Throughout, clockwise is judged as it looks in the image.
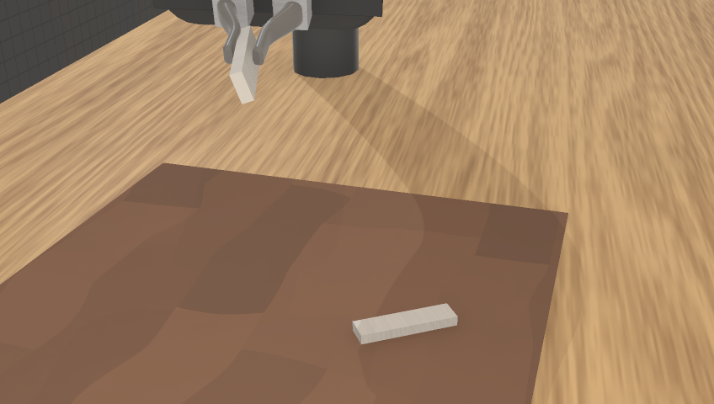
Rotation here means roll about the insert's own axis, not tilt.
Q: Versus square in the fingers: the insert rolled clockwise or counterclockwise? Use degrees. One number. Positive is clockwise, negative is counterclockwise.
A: -18
